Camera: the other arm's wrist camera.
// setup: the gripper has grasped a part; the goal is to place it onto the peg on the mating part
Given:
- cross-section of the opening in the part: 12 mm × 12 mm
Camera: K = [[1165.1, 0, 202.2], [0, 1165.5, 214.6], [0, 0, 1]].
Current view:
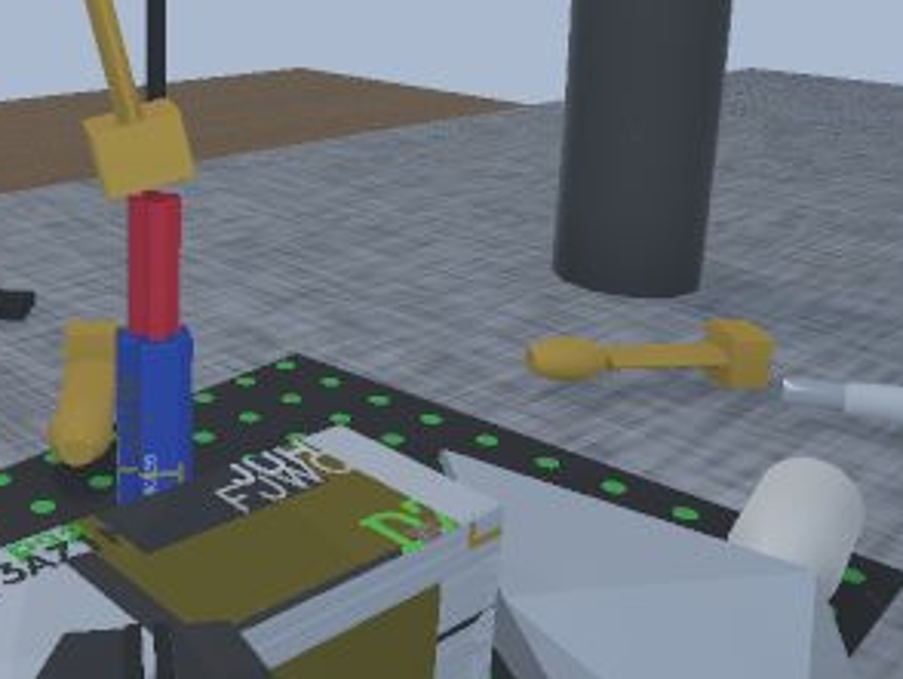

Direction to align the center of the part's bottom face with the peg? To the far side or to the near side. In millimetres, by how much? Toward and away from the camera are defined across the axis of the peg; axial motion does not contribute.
Can't tell exactly from this view: probably between 8 mm to the near side and 4 mm to the far side. A closer look or another angle would help.
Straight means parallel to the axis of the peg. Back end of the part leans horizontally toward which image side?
Left
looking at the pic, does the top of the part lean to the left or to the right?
left
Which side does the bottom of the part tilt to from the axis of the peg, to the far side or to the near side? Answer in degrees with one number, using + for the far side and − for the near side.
+1
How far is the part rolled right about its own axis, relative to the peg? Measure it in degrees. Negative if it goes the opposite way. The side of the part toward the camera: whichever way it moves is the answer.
0
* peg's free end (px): (153, 196)
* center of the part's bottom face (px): (146, 179)
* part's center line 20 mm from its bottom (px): (122, 90)
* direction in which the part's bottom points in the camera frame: [0.24, 0.93, 0.28]
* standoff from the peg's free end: 3 mm
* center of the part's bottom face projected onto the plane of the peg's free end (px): (146, 192)
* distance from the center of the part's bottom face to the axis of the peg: 4 mm
